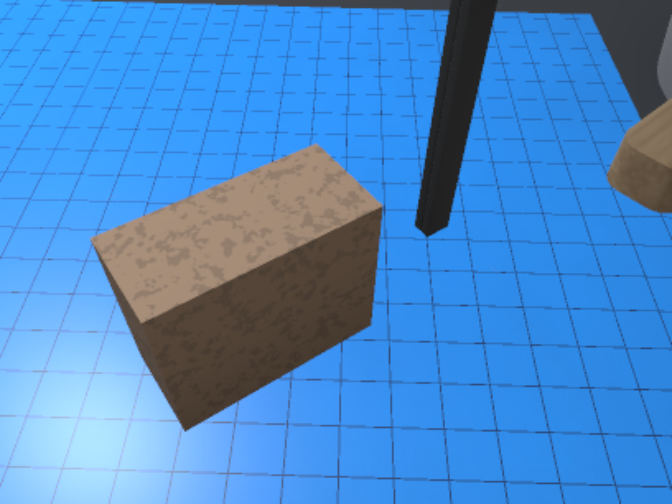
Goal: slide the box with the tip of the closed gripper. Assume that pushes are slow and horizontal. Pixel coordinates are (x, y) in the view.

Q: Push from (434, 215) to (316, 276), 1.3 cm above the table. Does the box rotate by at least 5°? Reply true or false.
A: false
